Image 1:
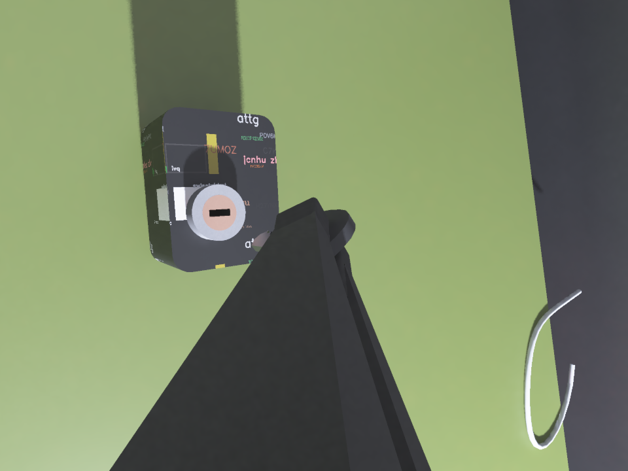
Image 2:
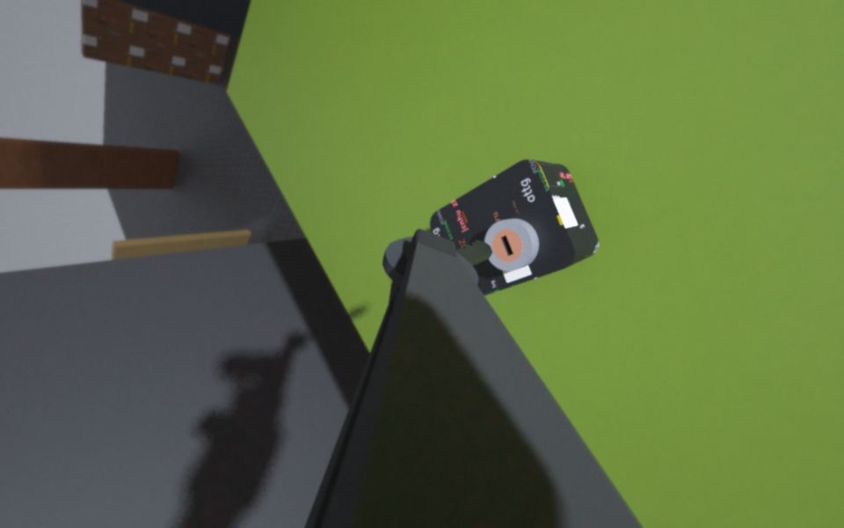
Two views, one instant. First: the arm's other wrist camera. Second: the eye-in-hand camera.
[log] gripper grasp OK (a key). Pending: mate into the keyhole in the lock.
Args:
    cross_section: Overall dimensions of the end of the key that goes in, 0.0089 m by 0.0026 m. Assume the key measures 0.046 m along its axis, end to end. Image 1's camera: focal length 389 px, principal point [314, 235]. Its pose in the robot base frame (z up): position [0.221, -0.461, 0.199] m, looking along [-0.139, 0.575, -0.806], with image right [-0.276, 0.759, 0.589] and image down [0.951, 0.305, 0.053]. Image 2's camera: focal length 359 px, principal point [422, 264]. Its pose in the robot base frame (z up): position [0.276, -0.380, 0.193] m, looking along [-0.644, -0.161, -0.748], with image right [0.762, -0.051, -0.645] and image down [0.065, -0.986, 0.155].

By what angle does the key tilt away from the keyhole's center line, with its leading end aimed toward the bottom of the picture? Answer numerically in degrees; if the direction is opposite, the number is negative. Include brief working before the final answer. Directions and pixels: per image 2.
Leading end at [485, 246]
30 mm back along its center line: [436, 266]
If it were straight, that would be at [435, 258]
The difference has a component of 8.2 px toward the bottom of the picture
At about 3.27 px/mm, that's 8.2 / 3.27 = 2.5 mm
Its back end leans asin(2.5 / 30) = 5° that way, so its leading end points toward the top of the picture
Answer: -5
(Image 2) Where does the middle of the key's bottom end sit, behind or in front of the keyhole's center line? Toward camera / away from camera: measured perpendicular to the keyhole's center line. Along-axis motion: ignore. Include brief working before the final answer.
Image 2: leading end at [485, 246], keyhole at [507, 245]
Image 1: leading end at [259, 239], keyhole at [219, 212]
Let g be the gap along the axis, d the offset away from image 2's camera, and s the offset downward in image 2
s ≈ -1.7 mm
In image 2 it looks 7.5 mm out along the axis: 0.47 g + 0.88 d + 0.01 s = 7.5
In image 1 it looks 9.2 mm across the axis (down is positive): -1.0 d - 0.08 s = 9.2
Solving: g = 33.0 mm, d = -9.1 mm
Answer: In front
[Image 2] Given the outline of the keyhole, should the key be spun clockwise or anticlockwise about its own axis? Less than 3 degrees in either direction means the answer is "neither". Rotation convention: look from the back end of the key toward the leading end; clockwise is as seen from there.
Clockwise
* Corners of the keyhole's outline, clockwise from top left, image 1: [209, 209], [229, 208], [230, 215], [209, 217]
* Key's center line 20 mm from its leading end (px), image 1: [285, 242]
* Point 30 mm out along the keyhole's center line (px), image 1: [253, 213]
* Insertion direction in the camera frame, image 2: [0.65, -0.16, 0.75]
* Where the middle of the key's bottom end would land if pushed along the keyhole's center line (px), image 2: [524, 237]
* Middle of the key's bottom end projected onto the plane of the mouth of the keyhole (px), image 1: [221, 234]
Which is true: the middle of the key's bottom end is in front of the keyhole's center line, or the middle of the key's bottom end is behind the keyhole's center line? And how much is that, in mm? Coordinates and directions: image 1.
1.6 mm behind
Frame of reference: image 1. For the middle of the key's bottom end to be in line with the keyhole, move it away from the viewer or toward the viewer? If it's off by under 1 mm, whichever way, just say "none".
Toward
